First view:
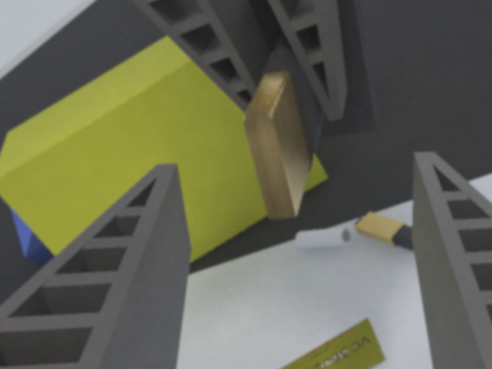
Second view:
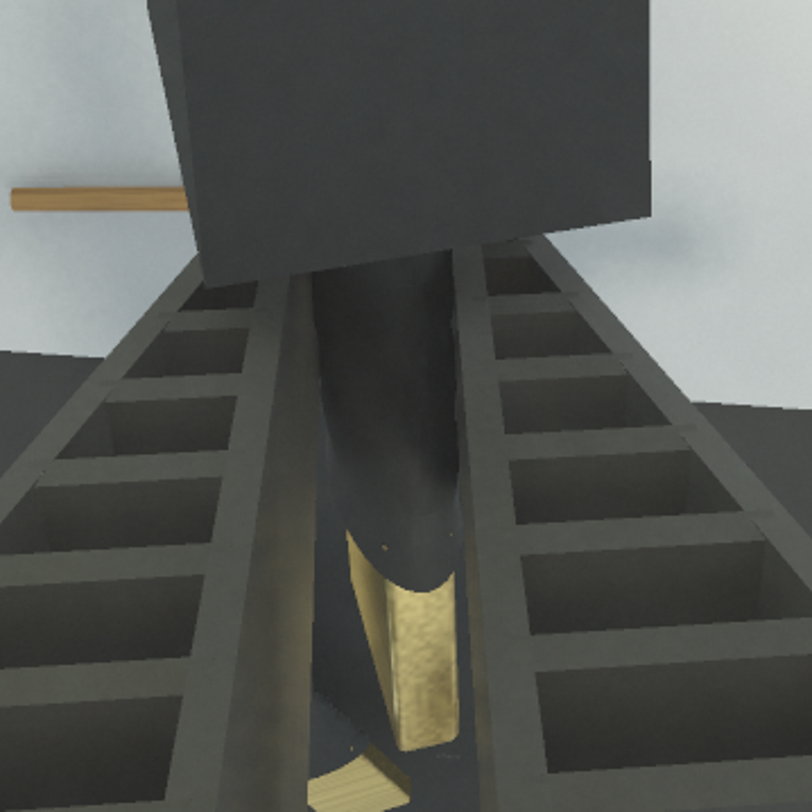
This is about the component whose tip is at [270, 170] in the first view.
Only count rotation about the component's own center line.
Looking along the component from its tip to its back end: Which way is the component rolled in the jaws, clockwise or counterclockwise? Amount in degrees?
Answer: 12° clockwise

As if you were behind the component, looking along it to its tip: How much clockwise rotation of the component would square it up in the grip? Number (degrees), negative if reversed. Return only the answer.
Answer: 12
